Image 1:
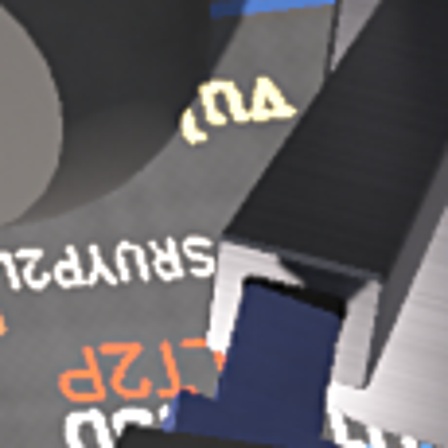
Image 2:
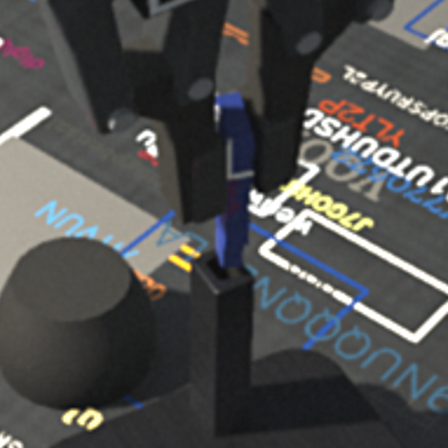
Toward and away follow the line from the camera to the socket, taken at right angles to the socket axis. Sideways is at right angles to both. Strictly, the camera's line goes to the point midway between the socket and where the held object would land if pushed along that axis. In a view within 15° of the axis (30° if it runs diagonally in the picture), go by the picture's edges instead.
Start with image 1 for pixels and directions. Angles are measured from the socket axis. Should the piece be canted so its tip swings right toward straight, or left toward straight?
Right

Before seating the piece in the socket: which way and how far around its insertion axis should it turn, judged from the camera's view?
counterclockwise 15°

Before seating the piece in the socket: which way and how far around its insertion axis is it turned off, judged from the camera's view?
clockwise 15°

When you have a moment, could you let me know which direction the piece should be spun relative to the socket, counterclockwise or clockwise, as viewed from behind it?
Counterclockwise

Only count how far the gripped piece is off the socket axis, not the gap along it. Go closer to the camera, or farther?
Farther.

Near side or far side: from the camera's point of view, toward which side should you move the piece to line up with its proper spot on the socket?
Far side

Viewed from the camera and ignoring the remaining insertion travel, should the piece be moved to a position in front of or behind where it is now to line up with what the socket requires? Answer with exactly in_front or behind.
behind
